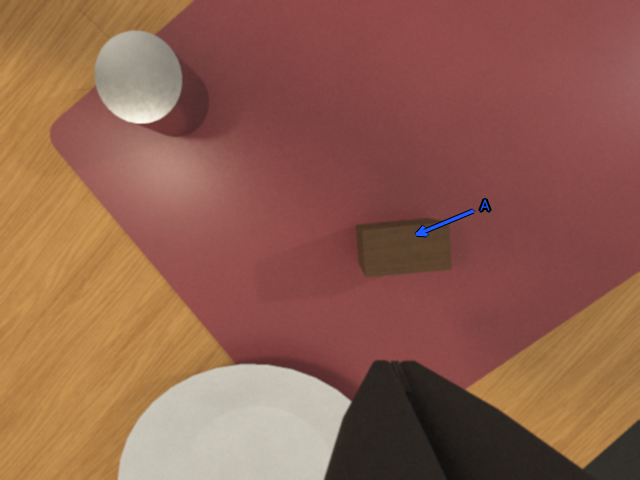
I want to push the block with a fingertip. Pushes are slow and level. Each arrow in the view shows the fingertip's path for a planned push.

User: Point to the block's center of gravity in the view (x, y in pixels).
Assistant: (399, 245)
